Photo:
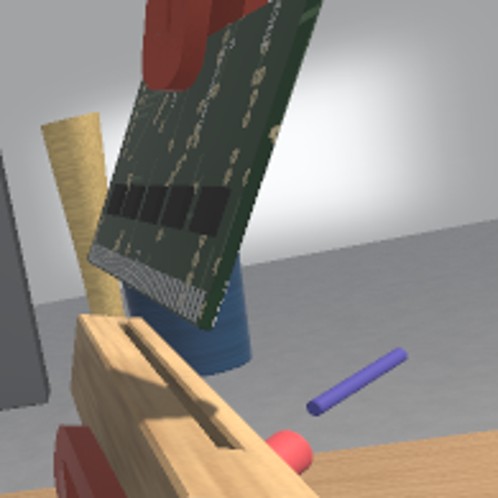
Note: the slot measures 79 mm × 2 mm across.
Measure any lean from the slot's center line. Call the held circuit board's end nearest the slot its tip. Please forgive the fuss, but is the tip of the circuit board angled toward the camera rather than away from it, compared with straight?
Yes
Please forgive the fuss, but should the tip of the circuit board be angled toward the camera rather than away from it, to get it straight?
No
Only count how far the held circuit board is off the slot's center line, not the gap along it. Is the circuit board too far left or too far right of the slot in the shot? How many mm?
Left, 5.6 mm
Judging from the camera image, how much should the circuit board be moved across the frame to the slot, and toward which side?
5.6 mm toward the right
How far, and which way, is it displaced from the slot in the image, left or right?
5.6 mm left
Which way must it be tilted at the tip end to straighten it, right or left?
right
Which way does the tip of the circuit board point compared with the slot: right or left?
Left
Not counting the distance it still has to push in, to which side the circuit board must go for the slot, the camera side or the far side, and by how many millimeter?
To the camera side, 3.7 mm.
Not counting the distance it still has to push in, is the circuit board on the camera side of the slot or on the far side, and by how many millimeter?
On the far side, 3.7 mm.
